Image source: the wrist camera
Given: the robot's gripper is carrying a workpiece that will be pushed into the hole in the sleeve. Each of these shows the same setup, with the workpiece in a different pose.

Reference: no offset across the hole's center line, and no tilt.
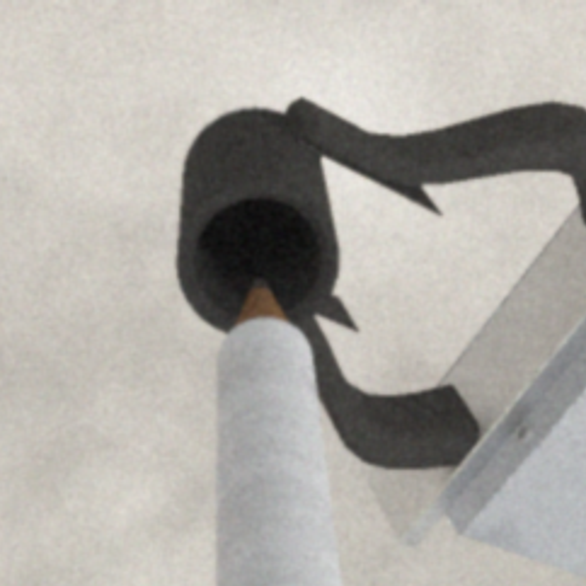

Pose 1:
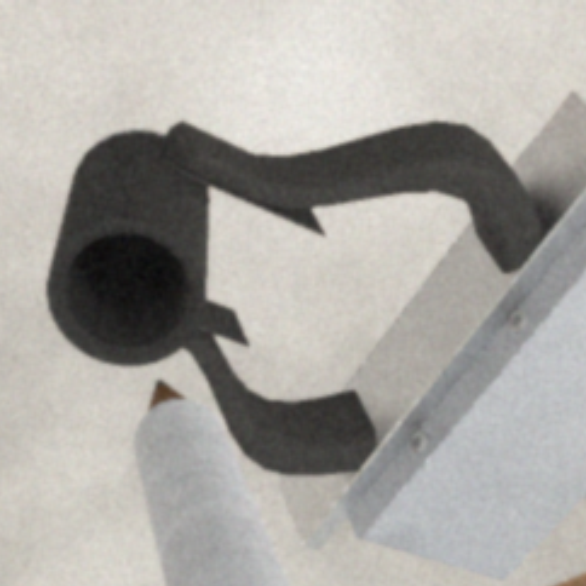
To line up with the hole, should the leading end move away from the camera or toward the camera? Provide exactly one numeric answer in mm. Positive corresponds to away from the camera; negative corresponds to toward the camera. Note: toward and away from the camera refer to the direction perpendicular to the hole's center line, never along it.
-9.3
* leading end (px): (159, 383)
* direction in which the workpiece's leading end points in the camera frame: [-0.12, -0.44, 0.89]

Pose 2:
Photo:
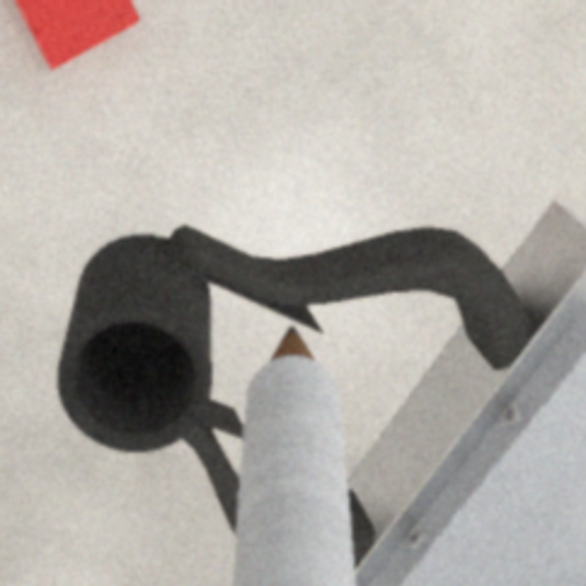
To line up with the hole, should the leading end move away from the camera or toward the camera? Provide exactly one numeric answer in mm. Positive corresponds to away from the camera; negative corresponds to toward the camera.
12.1
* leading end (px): (291, 329)
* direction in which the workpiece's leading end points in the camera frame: [0.07, -0.52, 0.85]

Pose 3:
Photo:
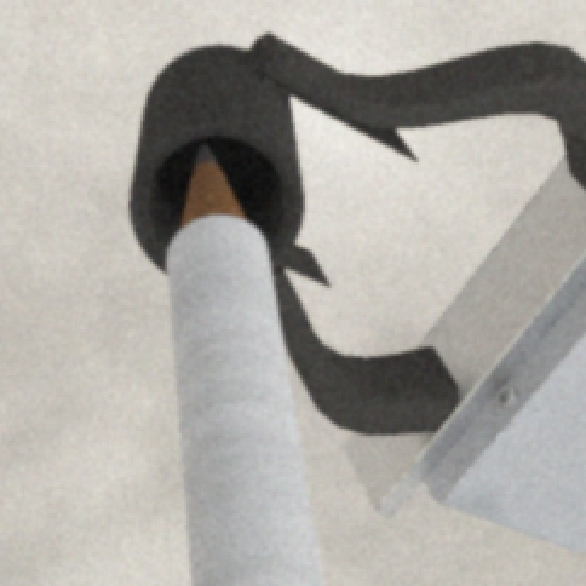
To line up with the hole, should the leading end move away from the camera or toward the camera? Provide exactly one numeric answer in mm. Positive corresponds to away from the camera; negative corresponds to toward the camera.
9.5
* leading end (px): (204, 149)
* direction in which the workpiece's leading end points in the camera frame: [-0.05, -0.74, 0.67]

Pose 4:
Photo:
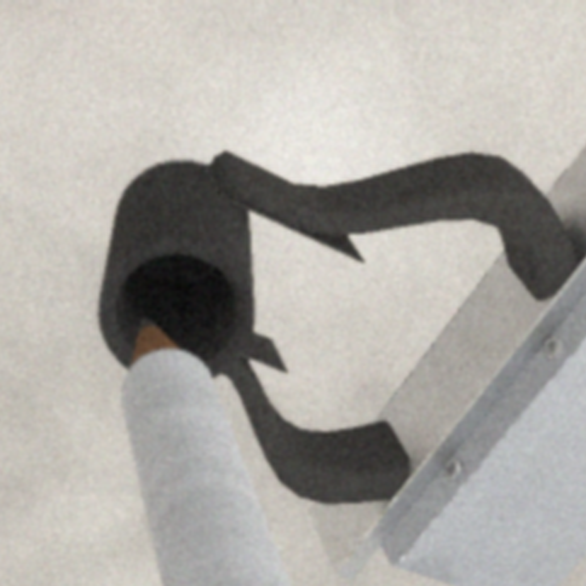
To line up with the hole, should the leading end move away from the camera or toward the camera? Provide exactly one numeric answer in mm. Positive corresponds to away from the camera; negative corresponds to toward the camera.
3.5
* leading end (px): (145, 321)
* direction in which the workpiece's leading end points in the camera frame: [-0.14, -0.53, 0.84]

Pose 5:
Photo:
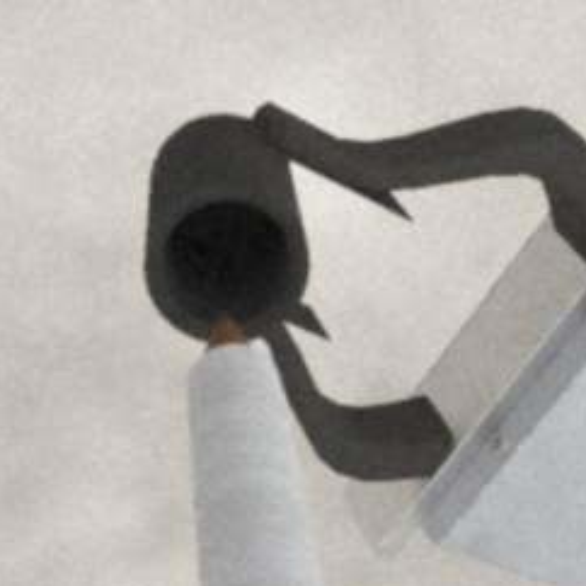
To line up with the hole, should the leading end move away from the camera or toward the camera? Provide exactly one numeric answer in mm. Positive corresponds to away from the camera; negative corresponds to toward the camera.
-6.5
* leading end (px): (222, 314)
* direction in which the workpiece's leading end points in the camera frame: [-0.03, -0.54, 0.84]

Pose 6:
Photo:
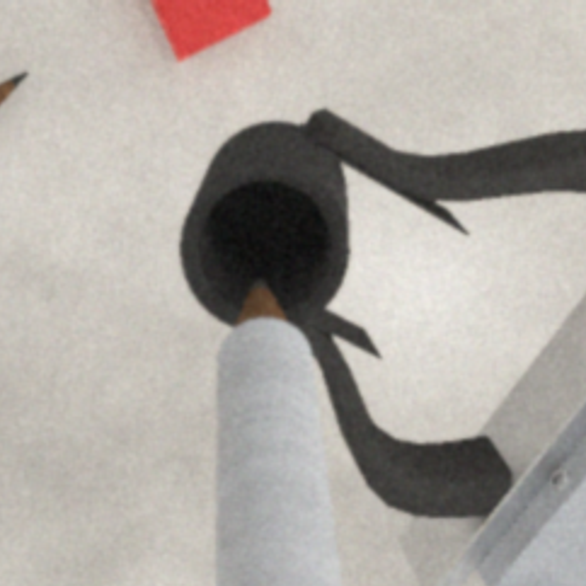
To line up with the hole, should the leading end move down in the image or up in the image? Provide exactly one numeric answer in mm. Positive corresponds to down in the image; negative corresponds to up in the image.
-4.9
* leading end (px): (259, 281)
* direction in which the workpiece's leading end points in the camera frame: [0.02, -0.59, 0.81]

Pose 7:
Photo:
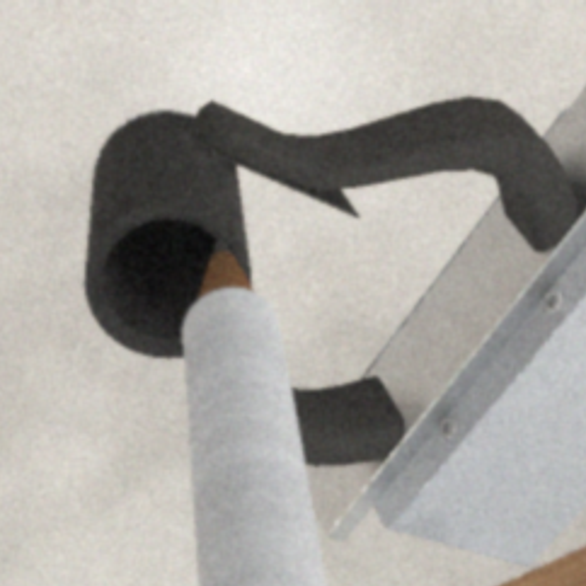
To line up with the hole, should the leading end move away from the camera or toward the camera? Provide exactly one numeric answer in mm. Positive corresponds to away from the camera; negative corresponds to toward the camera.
6.9
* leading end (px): (220, 243)
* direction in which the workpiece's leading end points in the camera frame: [-0.03, -0.63, 0.77]
